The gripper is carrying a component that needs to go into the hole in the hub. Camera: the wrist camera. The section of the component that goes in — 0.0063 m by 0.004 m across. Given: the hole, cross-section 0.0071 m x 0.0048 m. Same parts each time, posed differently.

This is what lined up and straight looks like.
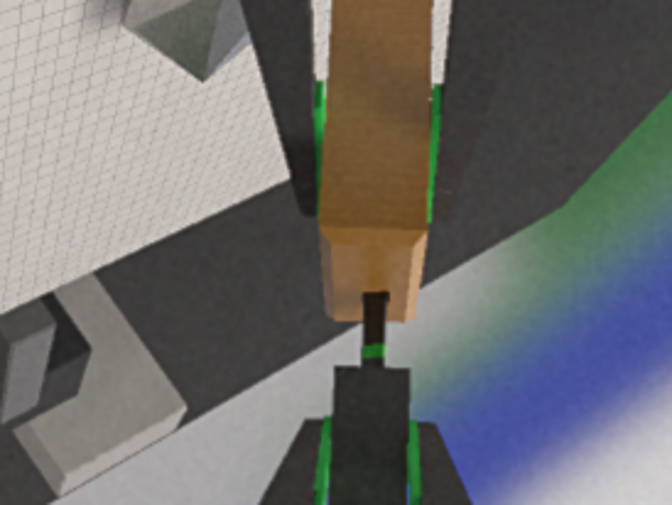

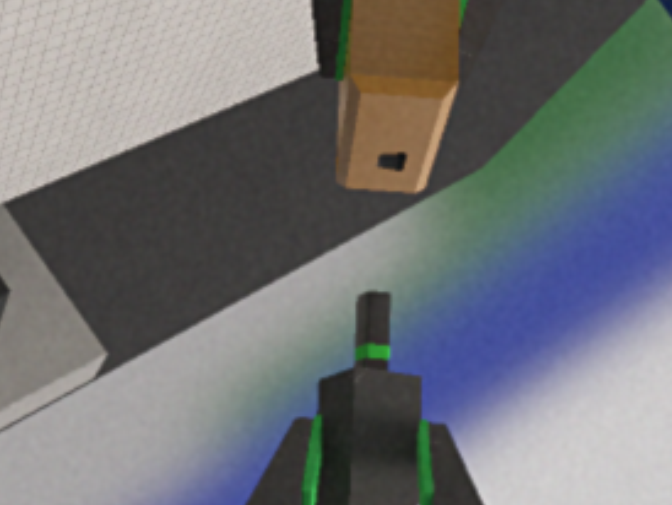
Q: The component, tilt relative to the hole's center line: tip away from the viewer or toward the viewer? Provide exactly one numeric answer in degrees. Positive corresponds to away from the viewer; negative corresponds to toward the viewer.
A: -4

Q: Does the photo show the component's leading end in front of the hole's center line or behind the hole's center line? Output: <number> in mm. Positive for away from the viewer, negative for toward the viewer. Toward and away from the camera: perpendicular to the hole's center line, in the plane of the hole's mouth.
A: 2.3

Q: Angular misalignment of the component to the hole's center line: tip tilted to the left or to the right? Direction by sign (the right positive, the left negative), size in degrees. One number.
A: 0

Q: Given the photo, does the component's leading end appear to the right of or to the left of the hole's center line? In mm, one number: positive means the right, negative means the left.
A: -2.4
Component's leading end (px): (372, 294)
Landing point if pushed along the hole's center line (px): (377, 167)

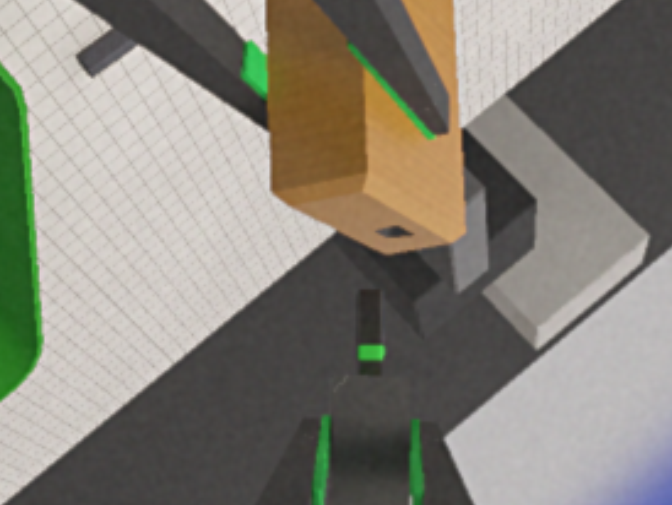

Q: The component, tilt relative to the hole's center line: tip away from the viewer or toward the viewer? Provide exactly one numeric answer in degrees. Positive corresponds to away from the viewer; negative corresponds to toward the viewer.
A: -6

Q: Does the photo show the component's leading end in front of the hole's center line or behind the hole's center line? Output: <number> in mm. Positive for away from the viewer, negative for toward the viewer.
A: 1.7

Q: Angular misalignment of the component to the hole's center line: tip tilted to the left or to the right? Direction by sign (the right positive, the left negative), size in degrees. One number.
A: 3

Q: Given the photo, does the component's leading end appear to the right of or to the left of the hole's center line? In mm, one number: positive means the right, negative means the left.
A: -4.2
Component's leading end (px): (370, 291)
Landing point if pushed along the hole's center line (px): (367, 236)

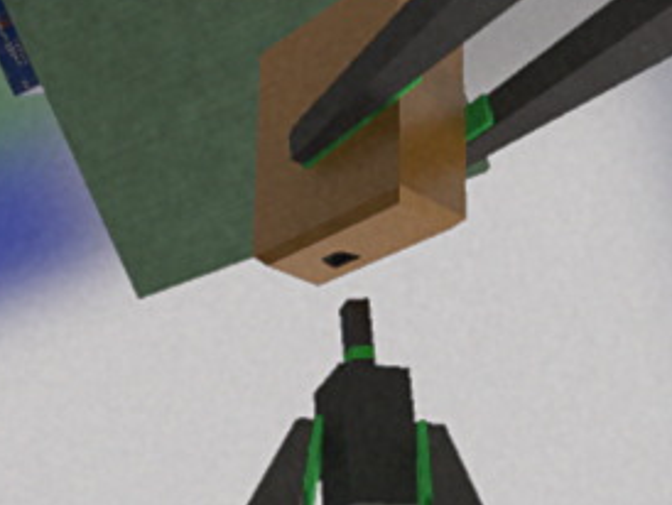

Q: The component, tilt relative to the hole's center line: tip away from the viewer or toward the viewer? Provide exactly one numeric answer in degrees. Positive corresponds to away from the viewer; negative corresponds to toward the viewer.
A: 4

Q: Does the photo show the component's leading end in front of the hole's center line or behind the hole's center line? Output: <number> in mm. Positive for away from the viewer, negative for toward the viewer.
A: -2.8

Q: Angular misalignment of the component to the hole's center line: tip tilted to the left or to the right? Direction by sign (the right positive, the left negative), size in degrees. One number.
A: -5

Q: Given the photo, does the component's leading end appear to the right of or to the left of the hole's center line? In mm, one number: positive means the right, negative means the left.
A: 2.5
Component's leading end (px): (353, 304)
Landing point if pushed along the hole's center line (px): (353, 252)

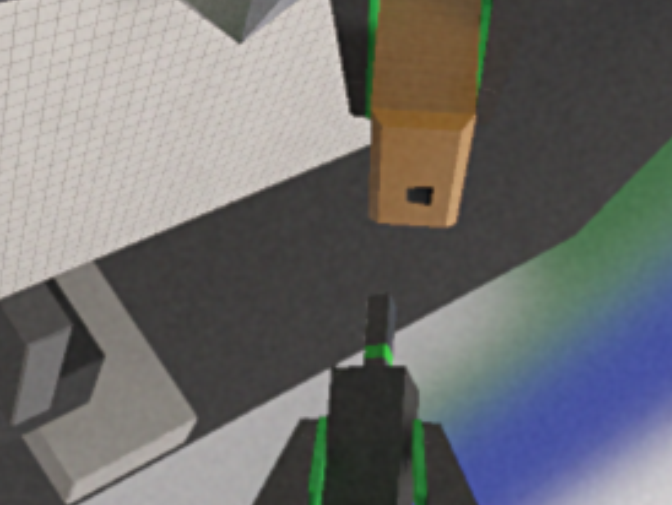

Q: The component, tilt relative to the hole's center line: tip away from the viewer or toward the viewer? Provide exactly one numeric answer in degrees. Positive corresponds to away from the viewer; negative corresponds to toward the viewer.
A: 0

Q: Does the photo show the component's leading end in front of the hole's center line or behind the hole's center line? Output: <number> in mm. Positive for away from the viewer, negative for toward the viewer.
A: -0.3

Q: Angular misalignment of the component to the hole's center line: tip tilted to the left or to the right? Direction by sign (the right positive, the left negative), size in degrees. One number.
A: 0

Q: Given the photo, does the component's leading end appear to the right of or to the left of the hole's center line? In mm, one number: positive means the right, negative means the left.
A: -5.3
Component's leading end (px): (381, 300)
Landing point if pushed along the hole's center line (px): (388, 192)

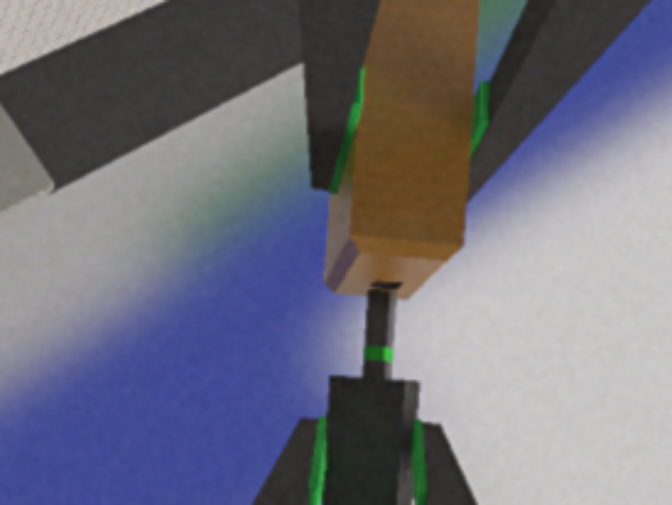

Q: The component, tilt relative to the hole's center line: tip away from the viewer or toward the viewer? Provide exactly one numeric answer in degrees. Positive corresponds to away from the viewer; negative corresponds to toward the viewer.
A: -6

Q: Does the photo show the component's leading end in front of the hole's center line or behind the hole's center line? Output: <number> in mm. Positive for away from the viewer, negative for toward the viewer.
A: 3.2

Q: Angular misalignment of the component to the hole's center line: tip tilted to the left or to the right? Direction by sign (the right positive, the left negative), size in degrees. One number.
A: 0

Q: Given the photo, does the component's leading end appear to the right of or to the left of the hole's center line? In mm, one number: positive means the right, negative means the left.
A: -0.5
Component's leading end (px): (382, 291)
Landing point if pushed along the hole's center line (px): (382, 288)

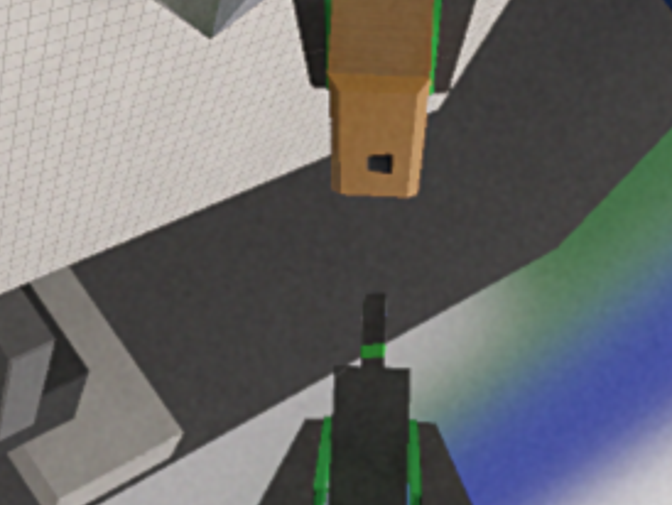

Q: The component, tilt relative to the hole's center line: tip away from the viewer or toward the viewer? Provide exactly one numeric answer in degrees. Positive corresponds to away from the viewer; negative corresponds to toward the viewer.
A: -2

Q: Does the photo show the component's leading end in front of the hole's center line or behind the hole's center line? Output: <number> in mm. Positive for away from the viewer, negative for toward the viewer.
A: -1.1

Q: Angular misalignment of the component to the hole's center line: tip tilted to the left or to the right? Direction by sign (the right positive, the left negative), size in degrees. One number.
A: -1

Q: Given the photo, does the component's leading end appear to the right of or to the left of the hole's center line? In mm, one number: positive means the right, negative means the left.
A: 0.4
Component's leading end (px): (375, 299)
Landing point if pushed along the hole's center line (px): (382, 160)

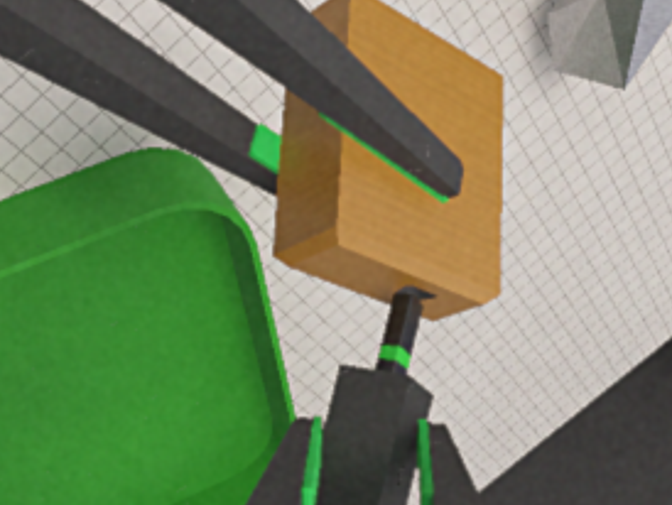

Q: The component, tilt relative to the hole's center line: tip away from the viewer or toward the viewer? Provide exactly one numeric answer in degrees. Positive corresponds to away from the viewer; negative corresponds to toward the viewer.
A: -7

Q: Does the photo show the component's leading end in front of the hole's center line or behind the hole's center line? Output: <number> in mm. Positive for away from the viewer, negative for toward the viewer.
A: -0.9

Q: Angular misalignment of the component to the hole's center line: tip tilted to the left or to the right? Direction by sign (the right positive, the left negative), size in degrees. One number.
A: 12

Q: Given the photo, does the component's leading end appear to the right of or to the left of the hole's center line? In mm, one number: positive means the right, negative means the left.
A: -1.0
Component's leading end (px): (408, 298)
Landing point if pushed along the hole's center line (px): (408, 291)
